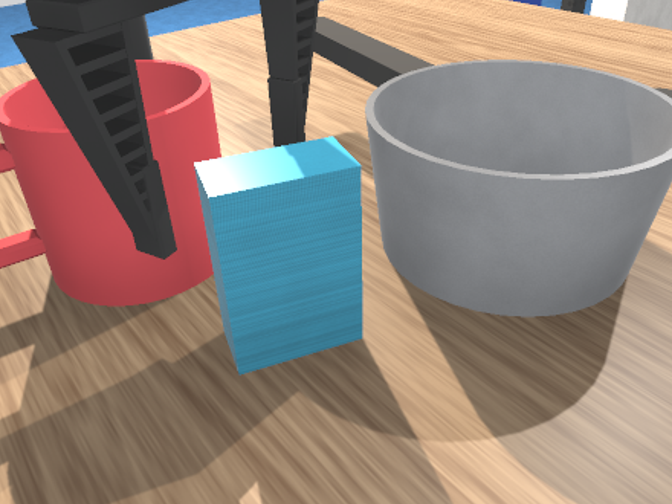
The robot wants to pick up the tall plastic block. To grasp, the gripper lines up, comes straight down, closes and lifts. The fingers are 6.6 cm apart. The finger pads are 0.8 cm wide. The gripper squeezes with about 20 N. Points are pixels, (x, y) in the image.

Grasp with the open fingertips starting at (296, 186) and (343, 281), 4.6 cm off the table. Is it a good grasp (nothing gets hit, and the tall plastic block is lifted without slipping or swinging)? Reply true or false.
true
